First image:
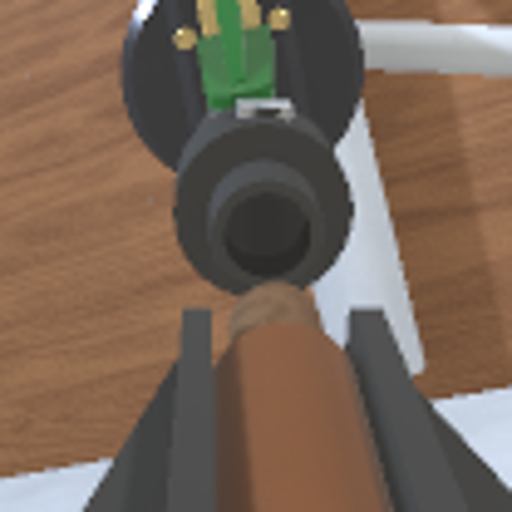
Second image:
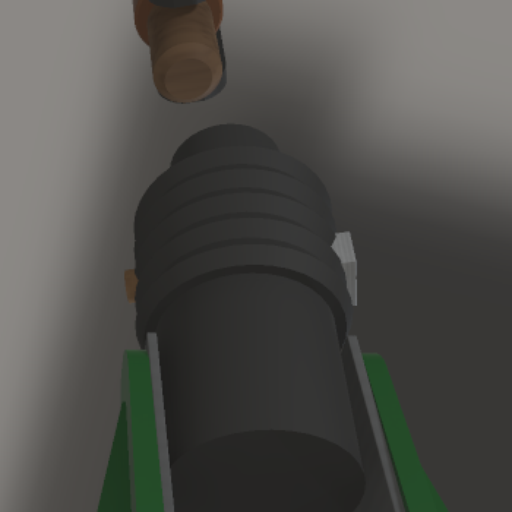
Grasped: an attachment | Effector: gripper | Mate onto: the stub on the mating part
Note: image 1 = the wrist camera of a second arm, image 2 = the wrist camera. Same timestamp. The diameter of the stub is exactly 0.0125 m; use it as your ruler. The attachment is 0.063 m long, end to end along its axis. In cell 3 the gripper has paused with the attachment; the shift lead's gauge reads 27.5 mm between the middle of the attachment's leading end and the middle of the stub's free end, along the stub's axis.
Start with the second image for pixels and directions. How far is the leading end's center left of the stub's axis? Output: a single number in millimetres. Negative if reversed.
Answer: -3.6
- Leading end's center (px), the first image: x=267, y=235
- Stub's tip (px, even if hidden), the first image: x=274, y=321
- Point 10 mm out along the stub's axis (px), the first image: x=270, y=296
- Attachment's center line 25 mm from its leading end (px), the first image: x=260, y=198
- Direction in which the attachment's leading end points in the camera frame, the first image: [-0.01, 0.34, -0.94]
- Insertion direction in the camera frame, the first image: [-0.01, 0.37, -0.93]
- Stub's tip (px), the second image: x=188, y=79
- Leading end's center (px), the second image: x=225, y=168
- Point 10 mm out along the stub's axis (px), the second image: x=193, y=111
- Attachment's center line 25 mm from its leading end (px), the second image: x=237, y=275
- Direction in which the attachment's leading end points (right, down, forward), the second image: [0.06, -0.74, 0.67]
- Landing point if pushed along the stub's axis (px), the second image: x=208, y=75
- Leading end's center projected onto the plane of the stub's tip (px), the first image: x=276, y=296
